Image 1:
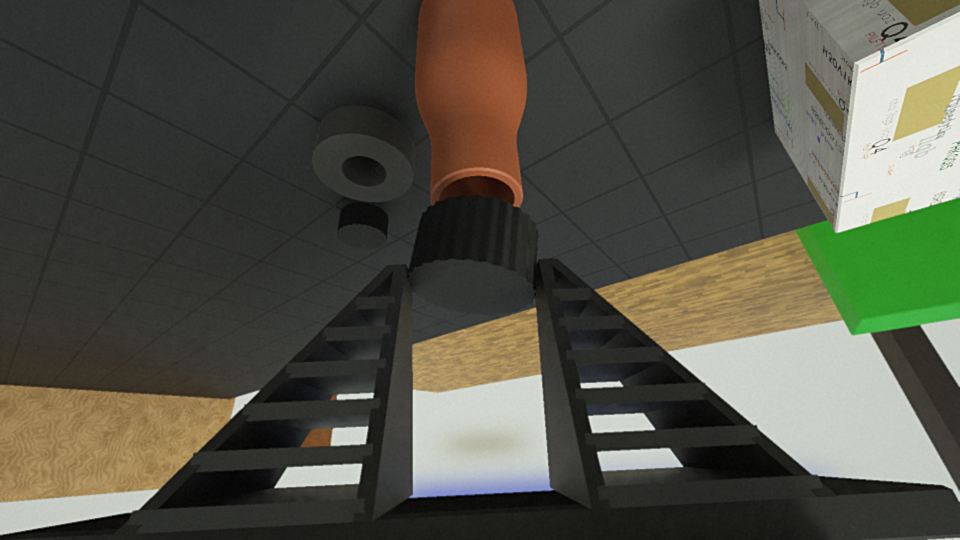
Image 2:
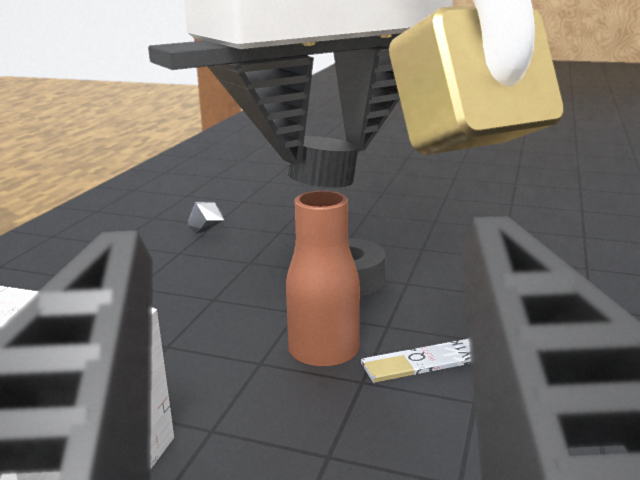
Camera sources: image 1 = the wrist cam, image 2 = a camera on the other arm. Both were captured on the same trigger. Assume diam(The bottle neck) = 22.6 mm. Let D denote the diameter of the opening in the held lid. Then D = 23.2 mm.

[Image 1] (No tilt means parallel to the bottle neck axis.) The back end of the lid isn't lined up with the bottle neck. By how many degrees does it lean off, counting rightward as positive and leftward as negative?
-9°

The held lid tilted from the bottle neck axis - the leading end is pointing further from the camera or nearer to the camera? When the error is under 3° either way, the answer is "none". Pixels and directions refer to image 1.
none

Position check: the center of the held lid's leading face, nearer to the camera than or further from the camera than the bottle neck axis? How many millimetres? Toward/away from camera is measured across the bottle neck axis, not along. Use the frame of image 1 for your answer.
0.0 mm
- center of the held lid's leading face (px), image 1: [478, 233]
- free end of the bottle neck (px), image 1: [476, 201]
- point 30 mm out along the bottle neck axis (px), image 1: [482, 318]
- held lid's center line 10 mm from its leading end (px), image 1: [473, 271]
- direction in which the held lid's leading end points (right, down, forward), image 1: [0.11, -0.88, 0.46]
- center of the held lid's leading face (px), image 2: [320, 178]
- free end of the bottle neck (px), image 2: [321, 198]
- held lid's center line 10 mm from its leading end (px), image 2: [323, 154]
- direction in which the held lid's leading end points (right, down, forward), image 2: [-0.12, 0.94, 0.33]
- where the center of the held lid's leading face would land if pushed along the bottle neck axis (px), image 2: [321, 198]
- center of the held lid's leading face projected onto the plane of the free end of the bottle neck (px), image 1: [477, 201]
